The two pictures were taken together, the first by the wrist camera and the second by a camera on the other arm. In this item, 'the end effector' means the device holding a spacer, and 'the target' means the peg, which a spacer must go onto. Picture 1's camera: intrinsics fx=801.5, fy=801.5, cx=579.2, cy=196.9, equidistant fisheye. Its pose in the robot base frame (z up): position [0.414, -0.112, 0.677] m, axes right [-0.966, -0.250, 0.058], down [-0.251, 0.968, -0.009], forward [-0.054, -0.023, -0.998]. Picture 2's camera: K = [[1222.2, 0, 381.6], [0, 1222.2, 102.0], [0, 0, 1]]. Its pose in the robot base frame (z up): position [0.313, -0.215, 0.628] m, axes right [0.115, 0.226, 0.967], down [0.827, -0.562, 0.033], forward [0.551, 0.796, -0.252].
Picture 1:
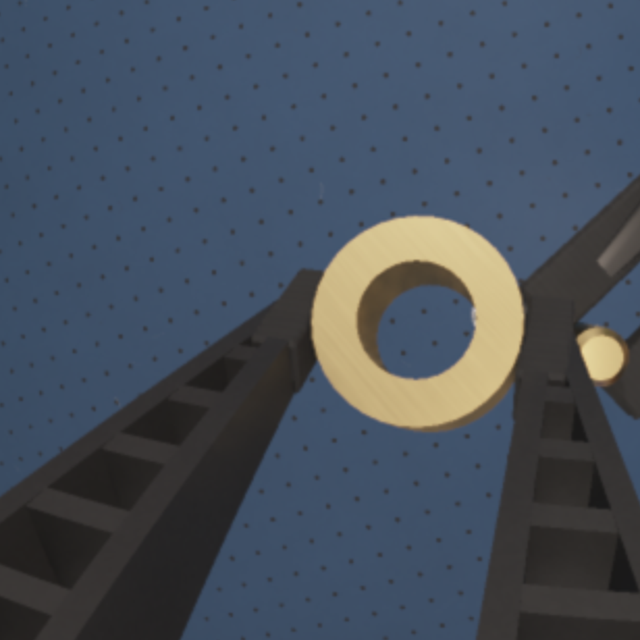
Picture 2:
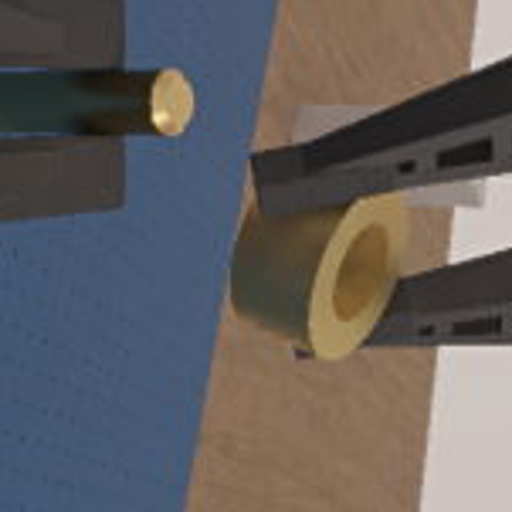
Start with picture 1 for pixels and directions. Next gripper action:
Swing the spacer's tail end 9° right and 14° toward the bottom of the picture, pivoting on its leading end. Move the spacer 25 mm right and 4 mm toward the bottom of the picture. Then guide it straight on.
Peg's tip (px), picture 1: (601, 357)
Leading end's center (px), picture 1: (429, 337)
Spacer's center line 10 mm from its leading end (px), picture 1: (419, 324)
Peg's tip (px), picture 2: (179, 102)
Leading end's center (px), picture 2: (283, 240)
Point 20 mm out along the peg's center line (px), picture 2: (312, 102)
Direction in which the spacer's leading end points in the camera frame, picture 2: [-0.85, -0.28, 0.44]
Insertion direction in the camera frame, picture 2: [-0.91, 0.00, 0.42]
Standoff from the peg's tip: 7 mm
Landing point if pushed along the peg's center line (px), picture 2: (243, 238)
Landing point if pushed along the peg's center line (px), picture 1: (428, 334)

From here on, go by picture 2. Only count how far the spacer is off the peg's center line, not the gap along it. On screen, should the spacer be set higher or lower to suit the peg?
higher
